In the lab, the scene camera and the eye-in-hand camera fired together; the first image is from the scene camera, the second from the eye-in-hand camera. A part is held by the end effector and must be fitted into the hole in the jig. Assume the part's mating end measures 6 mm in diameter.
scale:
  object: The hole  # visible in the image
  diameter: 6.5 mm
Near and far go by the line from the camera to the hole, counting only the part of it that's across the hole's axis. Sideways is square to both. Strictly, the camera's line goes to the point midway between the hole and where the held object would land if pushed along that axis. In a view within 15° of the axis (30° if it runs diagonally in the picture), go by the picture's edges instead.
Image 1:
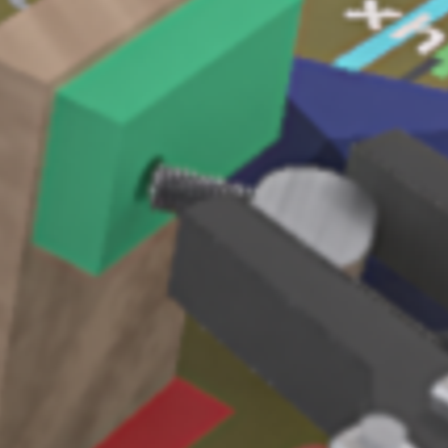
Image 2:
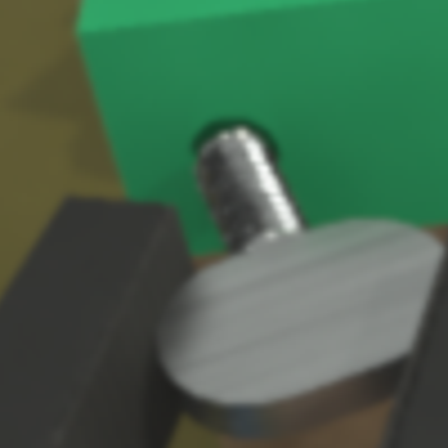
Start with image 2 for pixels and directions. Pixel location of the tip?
[232, 164]
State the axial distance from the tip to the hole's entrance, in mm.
1 mm
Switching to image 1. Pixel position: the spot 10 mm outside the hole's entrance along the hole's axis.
[220, 216]
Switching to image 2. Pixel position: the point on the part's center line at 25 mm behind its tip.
[343, 388]
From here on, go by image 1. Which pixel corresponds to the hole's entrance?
[149, 181]
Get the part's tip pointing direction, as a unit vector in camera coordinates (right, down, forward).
[-0.95, -0.23, 0.20]
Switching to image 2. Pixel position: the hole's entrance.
[235, 153]
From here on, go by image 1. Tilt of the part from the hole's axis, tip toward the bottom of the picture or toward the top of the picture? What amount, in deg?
down, 10°
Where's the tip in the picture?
[155, 186]
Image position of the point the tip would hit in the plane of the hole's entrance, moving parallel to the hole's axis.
[148, 182]
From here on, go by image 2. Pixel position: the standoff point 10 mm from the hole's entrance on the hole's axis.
[229, 244]
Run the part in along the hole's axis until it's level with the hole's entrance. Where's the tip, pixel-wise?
[233, 155]
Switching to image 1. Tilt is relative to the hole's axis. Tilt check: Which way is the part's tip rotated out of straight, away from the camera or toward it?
The tip is rotated 15° toward the camera.
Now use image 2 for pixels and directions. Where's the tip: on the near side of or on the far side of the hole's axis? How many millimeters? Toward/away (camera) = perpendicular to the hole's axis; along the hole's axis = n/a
0 mm
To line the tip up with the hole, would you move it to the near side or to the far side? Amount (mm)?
0 mm
